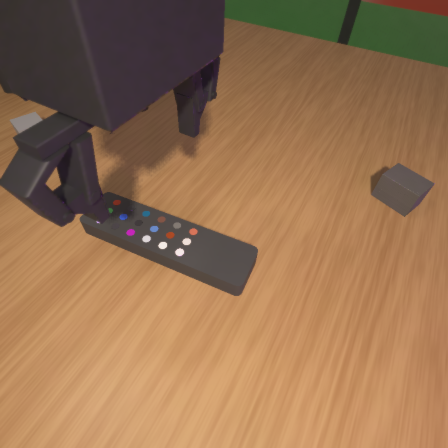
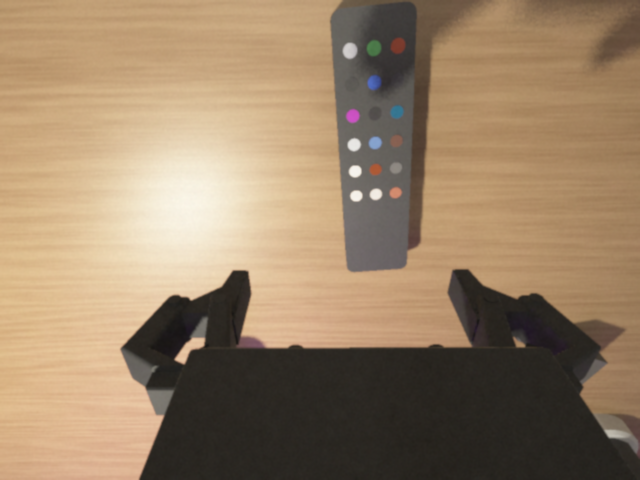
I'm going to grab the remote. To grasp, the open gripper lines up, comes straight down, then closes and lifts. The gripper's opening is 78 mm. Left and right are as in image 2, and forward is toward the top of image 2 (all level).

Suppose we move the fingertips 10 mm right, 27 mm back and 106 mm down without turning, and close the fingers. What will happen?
It's held firmly, and lifts cleanly.

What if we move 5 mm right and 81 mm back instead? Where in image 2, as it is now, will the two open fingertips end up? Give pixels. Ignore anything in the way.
(276, 408) and (430, 408)

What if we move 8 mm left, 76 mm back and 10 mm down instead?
(252, 384) and (401, 384)

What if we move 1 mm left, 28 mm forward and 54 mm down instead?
(260, 166) and (423, 165)
